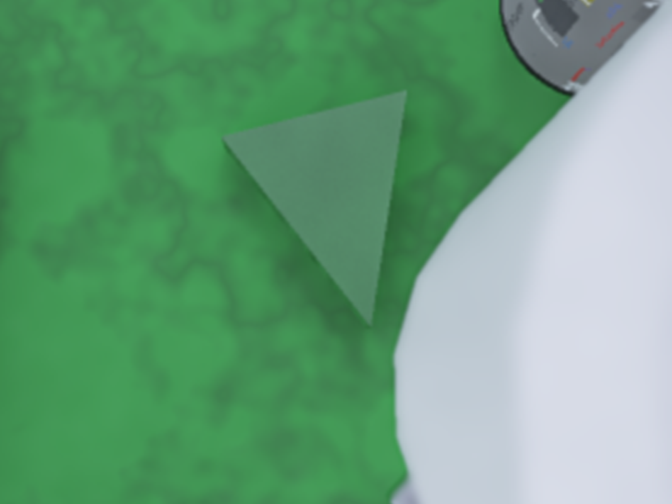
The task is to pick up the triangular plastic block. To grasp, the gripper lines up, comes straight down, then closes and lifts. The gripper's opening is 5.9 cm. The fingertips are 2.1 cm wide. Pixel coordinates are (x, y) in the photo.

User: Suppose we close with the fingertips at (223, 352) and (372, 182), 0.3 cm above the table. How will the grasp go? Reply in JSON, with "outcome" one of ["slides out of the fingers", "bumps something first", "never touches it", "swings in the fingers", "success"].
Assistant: {"outcome": "bumps something first"}
